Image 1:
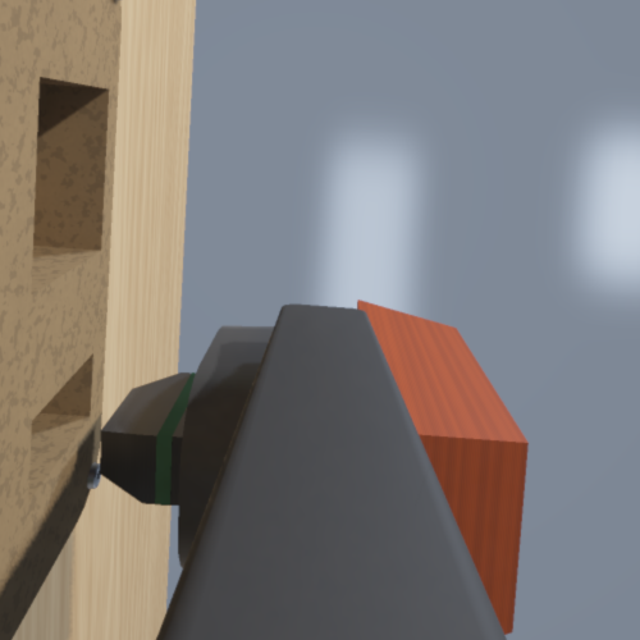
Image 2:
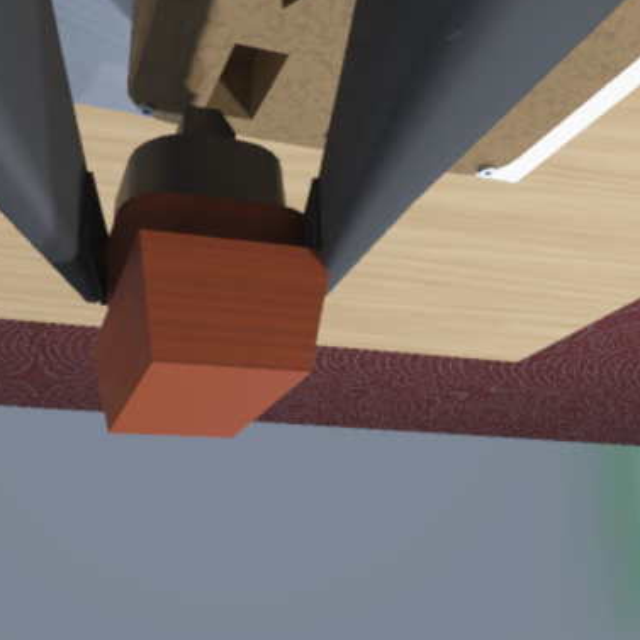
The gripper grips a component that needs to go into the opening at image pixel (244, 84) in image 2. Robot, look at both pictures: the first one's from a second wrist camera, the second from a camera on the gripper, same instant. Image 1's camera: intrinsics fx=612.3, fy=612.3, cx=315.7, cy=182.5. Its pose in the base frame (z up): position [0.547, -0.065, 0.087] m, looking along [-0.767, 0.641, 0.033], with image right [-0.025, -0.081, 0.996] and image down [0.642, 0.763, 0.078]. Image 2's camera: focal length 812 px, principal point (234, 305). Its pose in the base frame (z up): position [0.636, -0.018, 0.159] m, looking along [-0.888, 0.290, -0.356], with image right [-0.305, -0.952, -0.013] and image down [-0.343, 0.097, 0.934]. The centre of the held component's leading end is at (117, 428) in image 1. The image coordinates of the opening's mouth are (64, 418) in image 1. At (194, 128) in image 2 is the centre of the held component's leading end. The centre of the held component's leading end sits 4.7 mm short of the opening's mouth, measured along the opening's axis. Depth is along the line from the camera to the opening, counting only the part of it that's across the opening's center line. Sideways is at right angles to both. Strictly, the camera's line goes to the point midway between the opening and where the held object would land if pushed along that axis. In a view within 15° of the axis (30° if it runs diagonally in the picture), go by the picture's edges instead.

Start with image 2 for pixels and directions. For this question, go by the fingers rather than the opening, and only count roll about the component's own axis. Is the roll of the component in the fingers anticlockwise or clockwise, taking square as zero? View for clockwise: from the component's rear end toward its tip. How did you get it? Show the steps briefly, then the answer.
Across its tip, its midline runs from (177, 125) to (210, 130)
Square in the fingers, that would run from (177, 128) to (210, 128)
So it's rolled about 15° clockwise
So: clockwise
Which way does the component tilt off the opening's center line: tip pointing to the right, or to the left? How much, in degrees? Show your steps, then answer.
Tip at (194, 128)
50 mm back along its center line: (197, 342)
If it were straight, that would be at (186, 345)
The difference has a component of 11.4 px to the right
At about 5.1 px/mm, that's 11.4 / 5.1 = 2.2 mm
Its rear end leans asin(2.2 / 50) = 3° that way, so its tip points to the left
So: left, 3°
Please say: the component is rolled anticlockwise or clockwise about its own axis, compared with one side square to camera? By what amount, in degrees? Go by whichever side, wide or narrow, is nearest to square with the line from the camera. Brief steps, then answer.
Across its tip, its midline runs from (177, 125) to (210, 130)
Square to the camera, that would run from (177, 128) to (210, 128)
So it's rolled about 15° clockwise
So: clockwise, 15°
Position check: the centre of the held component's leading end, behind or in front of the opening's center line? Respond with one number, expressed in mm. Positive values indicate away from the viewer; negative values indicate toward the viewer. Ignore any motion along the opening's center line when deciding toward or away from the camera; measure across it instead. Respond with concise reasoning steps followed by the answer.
Image 2: tip at (194, 128), opening at (244, 84)
Image 1: tip at (117, 428), opening at (64, 418)
Let g be the gap along the axis, d the offset away from image 2's camera, and s the offset to the right in image 2
s ≈ -10.5 mm
In image 2 it looks 9.4 mm out along the axis: 0.81 g + 0.59 d + 0.02 s = 9.4
In image 1 it looks 1.1 mm across the axis (down is positive): -0.68 d - 0.74 s = 1.1
Solving: g = 4.7 mm, d = 9.8 mm
So: 9.8
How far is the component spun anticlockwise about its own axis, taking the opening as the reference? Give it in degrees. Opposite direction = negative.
0
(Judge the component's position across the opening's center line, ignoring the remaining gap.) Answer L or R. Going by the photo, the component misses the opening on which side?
L
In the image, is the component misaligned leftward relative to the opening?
Yes
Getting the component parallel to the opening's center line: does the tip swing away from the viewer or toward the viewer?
toward
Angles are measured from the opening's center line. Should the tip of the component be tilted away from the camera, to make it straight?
No
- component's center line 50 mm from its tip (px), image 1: (404, 444)
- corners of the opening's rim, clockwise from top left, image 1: (93, 352), (90, 416), (28, 502), (31, 421)
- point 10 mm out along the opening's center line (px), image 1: (130, 422)
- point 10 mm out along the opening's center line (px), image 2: (243, 125)
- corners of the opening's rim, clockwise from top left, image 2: (234, 42), (289, 54), (252, 120), (203, 111)
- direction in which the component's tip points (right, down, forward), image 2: [-0.03, -0.92, 0.39]
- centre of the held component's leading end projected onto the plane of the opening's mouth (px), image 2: (194, 110)
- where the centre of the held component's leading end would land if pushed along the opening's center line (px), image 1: (90, 426)
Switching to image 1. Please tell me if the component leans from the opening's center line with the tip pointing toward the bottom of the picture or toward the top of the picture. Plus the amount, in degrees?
0°
